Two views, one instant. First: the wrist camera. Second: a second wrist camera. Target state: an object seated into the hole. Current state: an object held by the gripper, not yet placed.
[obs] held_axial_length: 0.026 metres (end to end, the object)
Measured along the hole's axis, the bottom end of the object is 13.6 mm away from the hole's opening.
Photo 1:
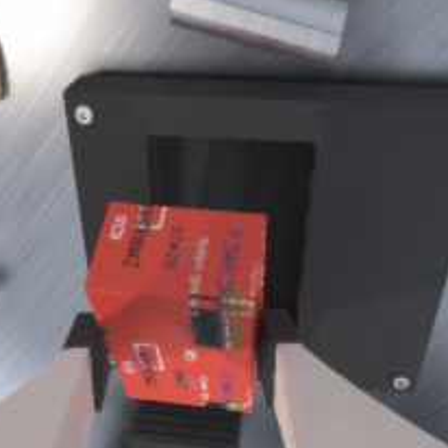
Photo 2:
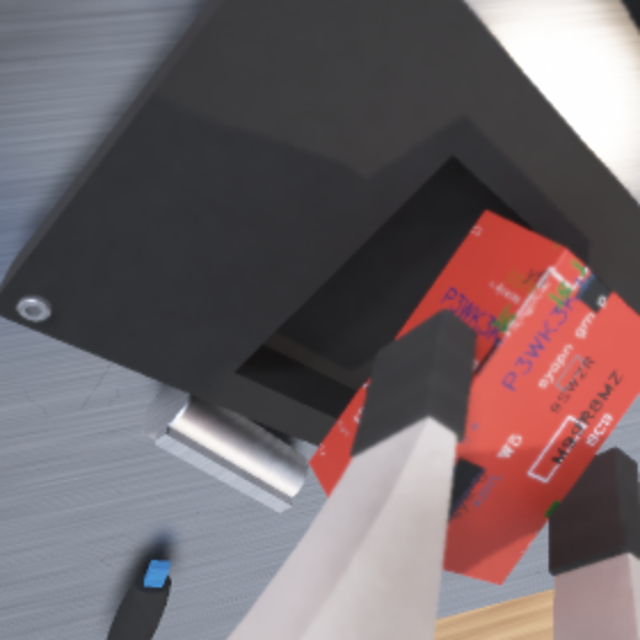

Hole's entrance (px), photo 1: [228, 248]
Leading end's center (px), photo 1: [196, 278]
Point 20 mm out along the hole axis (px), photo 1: [221, 285]
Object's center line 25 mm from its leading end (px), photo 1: [180, 355]
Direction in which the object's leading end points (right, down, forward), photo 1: [0.15, -0.85, 0.50]
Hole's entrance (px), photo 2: [416, 324]
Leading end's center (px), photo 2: [461, 374]
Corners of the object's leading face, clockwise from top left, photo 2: [485, 209], [590, 301], [442, 509], [307, 461]
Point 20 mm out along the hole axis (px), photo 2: [432, 388]
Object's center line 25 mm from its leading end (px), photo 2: [527, 434]
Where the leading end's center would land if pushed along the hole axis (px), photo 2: [449, 333]
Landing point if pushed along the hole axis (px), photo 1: [202, 254]

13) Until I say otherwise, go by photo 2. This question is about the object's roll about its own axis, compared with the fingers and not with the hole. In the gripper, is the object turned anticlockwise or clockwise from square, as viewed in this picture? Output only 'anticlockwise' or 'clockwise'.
anticlockwise

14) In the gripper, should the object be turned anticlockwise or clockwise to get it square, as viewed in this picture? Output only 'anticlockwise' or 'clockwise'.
clockwise

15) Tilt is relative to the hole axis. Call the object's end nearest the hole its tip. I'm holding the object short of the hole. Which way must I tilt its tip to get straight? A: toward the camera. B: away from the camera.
A

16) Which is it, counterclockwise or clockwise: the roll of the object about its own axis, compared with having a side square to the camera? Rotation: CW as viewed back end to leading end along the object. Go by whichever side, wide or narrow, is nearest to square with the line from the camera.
Counterclockwise

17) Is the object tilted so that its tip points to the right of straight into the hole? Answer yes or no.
no

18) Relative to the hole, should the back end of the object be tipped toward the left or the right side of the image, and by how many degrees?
Toward the left side, 19.3 degrees

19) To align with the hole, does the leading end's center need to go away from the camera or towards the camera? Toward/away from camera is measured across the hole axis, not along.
Towards

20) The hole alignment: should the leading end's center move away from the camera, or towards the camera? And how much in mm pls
Towards, 5.1 mm
